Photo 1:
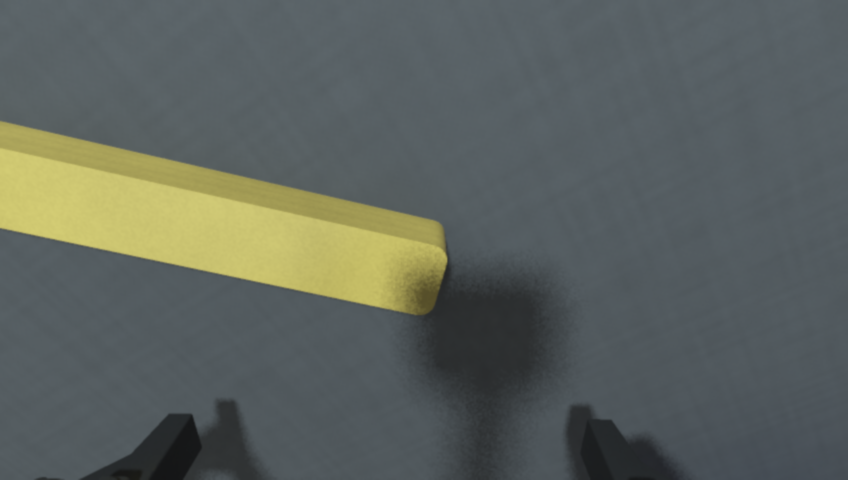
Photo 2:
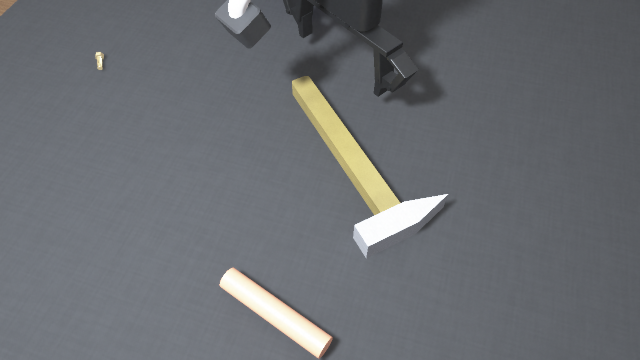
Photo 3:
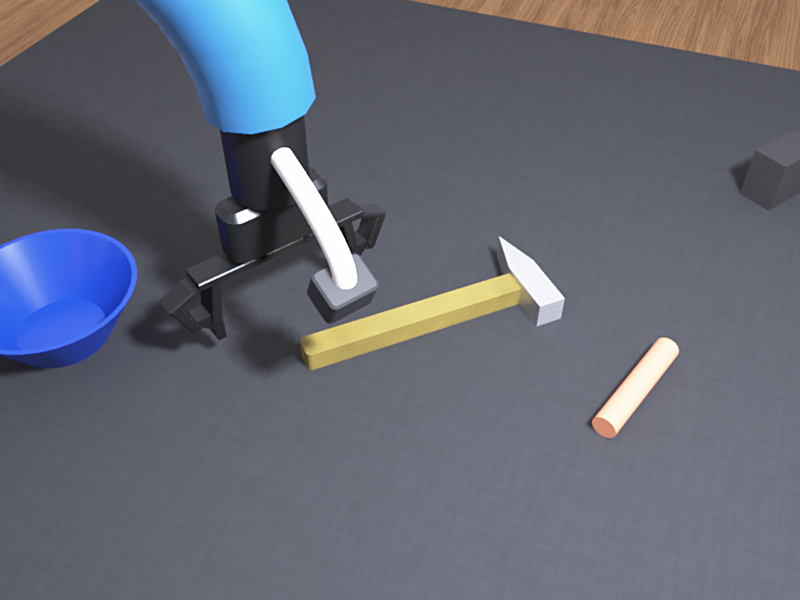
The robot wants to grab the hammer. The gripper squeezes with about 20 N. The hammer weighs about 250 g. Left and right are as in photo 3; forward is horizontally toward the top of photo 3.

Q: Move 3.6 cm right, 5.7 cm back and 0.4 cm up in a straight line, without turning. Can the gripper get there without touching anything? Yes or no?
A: Yes
